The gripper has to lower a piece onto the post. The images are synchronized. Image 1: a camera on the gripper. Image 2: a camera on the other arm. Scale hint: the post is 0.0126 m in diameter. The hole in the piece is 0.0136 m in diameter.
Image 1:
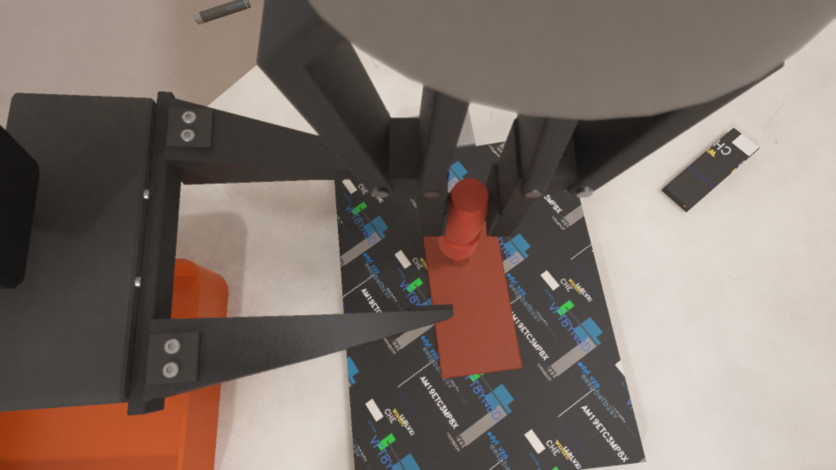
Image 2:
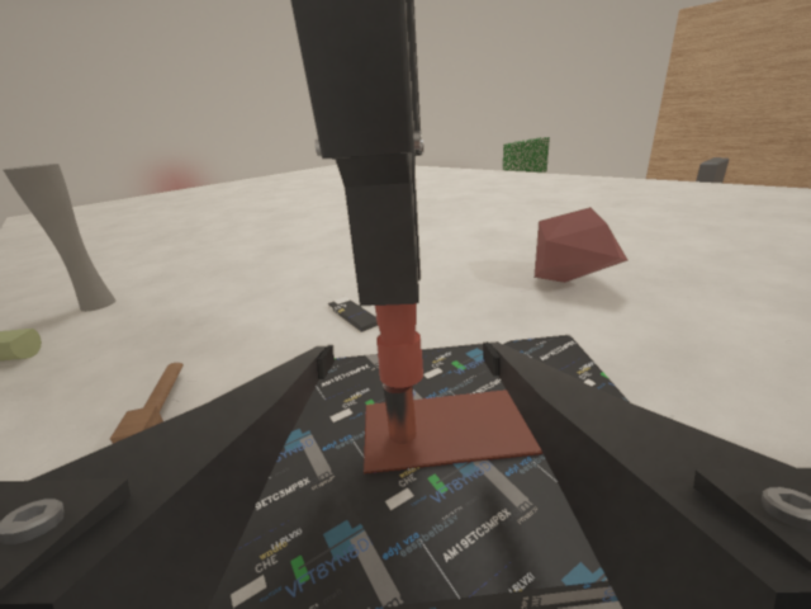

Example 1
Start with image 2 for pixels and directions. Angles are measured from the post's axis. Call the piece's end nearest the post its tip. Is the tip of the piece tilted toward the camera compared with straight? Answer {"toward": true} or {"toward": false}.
{"toward": true}
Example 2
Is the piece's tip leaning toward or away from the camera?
It's leaning toward the camera.
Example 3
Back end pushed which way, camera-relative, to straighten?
Toward the camera.
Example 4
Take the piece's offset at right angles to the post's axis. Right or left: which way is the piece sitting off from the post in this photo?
right
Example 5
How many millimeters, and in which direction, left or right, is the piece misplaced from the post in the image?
2 mm, right
